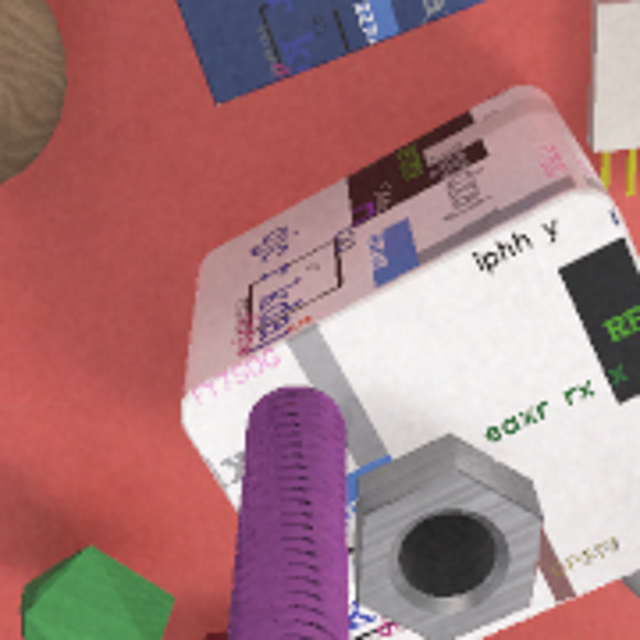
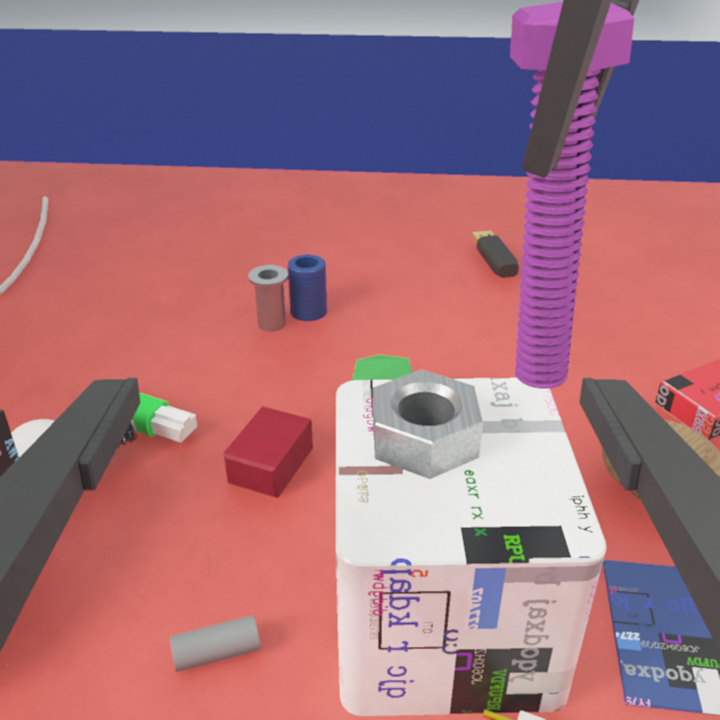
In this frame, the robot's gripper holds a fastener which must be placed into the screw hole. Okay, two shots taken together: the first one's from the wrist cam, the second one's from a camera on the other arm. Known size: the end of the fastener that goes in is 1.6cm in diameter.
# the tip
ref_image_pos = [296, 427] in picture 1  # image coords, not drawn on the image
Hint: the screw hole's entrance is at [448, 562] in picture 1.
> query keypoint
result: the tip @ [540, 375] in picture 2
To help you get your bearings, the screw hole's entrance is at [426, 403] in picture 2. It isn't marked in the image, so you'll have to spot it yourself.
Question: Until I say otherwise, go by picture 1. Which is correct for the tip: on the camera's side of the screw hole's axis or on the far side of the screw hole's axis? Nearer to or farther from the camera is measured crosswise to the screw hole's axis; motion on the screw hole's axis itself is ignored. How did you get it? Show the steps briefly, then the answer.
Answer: Picture 1: tip at [296, 427], screw hole at [448, 562]
Picture 2: tip at [540, 375], screw hole at [426, 403]
Let g be the gap along the axis, d the offset away from picture 1's camera, and s the offset to the right in picture 1
s ≈ -22.0 mm
In picture 1 it looks -25.3 mm out along the axis: 0.53 g + 0.85 d + 0.07 s = -25.3
In picture 2 it looks 10.4 mm out along the axis: 0.79 g + 0.14 d - 0.59 s = 10.4
Solving: g = 1.9 mm, d = -29.1 mm
Final answer: Camera's side
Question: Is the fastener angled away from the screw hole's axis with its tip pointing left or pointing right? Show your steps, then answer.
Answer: Tip at [296, 427]
50 mm back along its center line: [288, 619]
If it were straight, that would be at [300, 598]
The difference has a component of 14.5 px left
At about 7.72 px/mm, that's 14.5 / 7.72 = 1.9 mm
Its tail end leans asin(1.9 / 50) = 2° that way, so its tip points right
Final answer: Right
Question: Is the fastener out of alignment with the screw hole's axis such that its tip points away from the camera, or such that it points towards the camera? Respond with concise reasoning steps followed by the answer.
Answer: If it were straight, the fastener would be seen about 26° from end-on
It's seen about 30° from end-on
Its tail end leans 30 - 26 = 4° away from the camera, so its tip points towards the camera
Final answer: Towards
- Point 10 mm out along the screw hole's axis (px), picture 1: [454, 593]
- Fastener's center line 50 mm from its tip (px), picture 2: [554, 217]
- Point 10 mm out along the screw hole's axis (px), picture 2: [428, 375]
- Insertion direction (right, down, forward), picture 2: [0.00, 0.82, 0.57]
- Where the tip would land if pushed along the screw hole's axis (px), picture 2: [540, 380]
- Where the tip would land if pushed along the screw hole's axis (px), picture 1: [296, 422]
